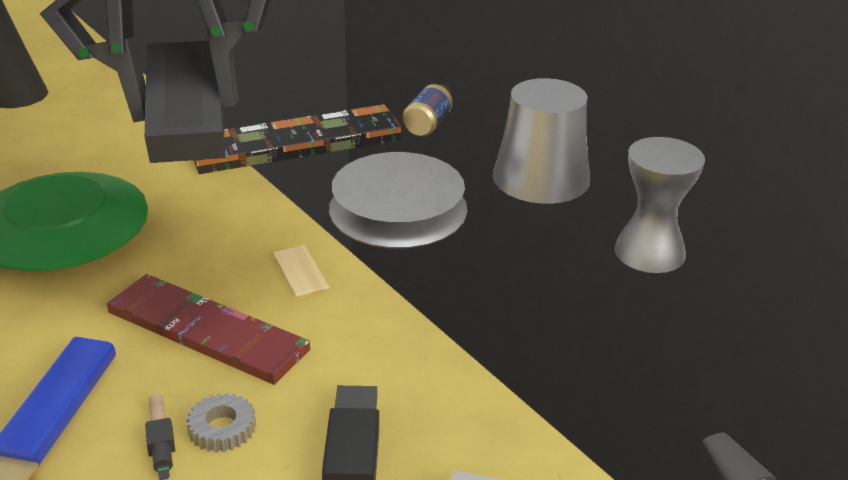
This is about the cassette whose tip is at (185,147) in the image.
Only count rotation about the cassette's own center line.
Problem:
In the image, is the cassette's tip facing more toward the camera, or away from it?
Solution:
Toward
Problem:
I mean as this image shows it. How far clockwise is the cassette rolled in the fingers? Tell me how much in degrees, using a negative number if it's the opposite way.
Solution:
8
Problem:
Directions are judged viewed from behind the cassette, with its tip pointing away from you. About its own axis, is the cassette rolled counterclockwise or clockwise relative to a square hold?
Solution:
Counterclockwise
